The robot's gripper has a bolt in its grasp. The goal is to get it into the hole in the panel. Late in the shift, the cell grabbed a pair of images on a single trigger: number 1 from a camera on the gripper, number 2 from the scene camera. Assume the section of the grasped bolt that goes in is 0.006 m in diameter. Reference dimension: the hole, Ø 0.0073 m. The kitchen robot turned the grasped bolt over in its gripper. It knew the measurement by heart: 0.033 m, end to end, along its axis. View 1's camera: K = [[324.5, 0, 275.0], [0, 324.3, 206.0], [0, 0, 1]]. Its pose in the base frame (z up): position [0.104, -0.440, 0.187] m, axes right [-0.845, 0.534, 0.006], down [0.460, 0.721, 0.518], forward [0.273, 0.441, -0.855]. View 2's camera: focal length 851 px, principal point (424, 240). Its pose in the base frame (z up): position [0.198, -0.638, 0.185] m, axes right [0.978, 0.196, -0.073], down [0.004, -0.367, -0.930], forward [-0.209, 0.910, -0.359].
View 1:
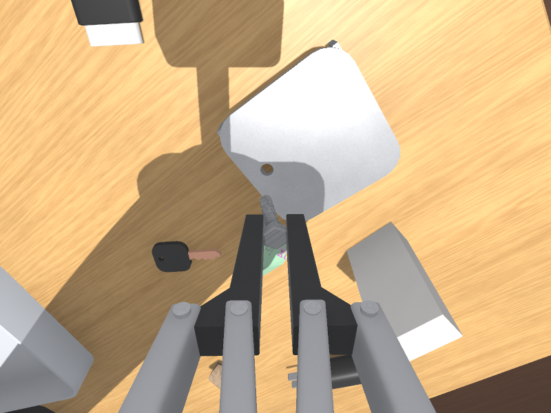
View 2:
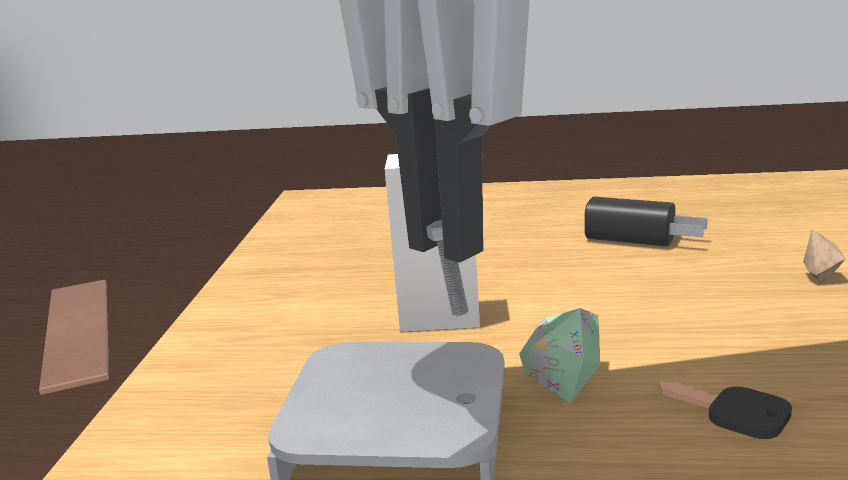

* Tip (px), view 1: (265, 200)
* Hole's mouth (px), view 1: (266, 169)
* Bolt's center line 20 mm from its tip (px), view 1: (271, 221)
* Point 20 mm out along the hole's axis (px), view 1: (266, 186)
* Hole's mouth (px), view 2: (466, 398)
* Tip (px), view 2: (460, 312)
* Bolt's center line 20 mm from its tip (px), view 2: (449, 259)
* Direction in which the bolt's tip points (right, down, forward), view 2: [0.21, 0.93, 0.30]
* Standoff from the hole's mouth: 34.4 mm
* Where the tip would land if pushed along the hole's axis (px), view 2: (465, 398)
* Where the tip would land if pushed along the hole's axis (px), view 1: (266, 169)
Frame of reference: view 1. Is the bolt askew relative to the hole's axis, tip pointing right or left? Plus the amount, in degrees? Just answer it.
8 degrees left
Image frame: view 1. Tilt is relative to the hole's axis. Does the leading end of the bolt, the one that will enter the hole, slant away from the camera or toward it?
away
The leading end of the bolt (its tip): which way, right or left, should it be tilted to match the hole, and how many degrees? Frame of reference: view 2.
Left, 8°
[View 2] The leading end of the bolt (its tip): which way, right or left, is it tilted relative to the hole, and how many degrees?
Right, 8°
